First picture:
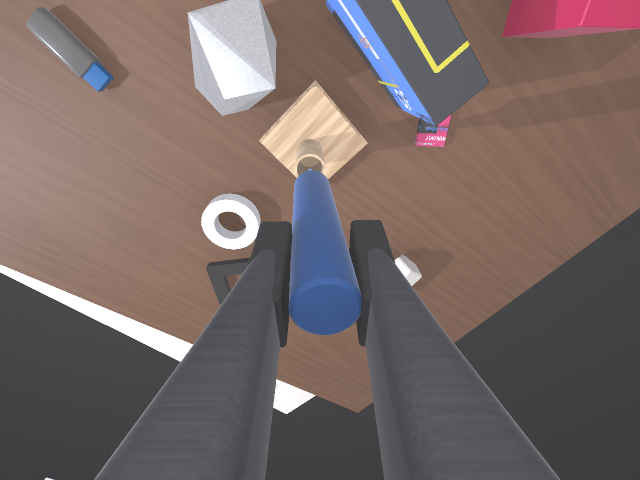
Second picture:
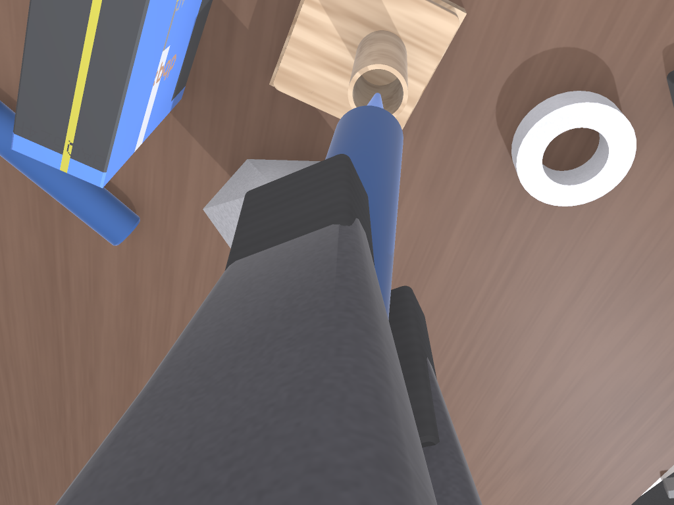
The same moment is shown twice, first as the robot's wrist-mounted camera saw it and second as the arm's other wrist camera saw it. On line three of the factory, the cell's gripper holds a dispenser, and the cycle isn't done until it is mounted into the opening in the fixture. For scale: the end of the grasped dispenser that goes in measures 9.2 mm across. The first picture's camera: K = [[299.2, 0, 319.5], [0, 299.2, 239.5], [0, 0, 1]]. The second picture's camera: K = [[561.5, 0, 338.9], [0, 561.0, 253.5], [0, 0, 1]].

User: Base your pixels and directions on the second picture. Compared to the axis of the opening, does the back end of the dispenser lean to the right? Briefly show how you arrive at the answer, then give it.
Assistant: Tip at [377, 96]
30 mm back along its center line: [368, 141]
If it were straight, that would be at [373, 143]
The difference has a component of 5.1 px to the left
At about 4.43 px/mm, that's 5.1 / 4.43 = 1.2 mm
Its back end leans asin(1.2 / 30) = 2° that way, so its tip points to the right
Final answer: No

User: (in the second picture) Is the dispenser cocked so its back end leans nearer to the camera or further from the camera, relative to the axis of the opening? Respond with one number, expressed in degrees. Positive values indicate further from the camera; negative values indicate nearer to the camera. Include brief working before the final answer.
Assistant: If it were straight, the dispenser would be seen about 20° from end-on
It's seen about 20° from end-on
Its back end leans 20 - 20 = 0°
Final answer: 0
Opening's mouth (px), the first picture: [310, 169]
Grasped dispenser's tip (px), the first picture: [310, 170]
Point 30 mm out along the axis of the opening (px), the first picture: [310, 190]
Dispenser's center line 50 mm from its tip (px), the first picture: [314, 207]
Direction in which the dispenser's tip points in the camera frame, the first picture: [-0.06, -0.48, 0.88]
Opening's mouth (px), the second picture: [377, 94]
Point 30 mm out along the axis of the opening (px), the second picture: [373, 140]
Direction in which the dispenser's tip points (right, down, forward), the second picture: [0.13, -0.57, 0.81]
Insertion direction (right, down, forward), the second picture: [0.09, -0.58, 0.81]
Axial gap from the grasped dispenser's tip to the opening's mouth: 1.3 mm
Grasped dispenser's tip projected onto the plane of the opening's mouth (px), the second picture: [377, 94]
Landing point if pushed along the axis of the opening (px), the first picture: [310, 169]
